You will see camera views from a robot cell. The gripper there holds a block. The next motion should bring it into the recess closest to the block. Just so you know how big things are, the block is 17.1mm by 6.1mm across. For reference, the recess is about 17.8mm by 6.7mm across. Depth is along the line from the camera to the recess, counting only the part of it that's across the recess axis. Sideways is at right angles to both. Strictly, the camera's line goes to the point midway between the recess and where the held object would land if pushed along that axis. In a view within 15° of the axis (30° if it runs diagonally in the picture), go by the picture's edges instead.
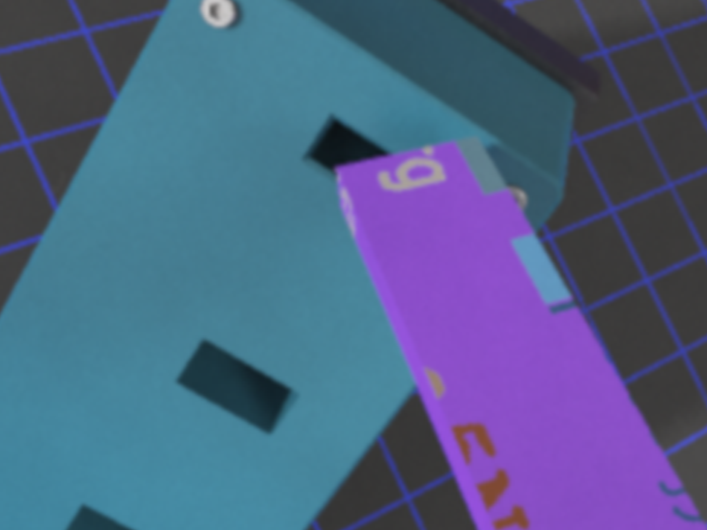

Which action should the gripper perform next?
Swing the block's back end 32.1° to the left and 4.5° nearer to the camera, pivoting on its leading end. Twist it 35.5° clockwise, as seen from its back end. Move the block 2.4 mm to the left and 6.3 mm further from the camera. Then slide it straight in.
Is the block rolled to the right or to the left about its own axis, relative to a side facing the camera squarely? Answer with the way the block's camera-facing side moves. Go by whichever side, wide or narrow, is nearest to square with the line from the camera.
right
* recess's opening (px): (381, 178)
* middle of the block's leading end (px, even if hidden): (407, 167)
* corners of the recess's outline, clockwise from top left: (333, 119), (453, 196), (426, 234), (307, 159)
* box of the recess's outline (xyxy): [307, 119, 453, 234]
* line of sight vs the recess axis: 25.9°
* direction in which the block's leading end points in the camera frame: [-0.41, -0.66, 0.63]
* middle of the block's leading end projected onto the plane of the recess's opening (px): (418, 145)
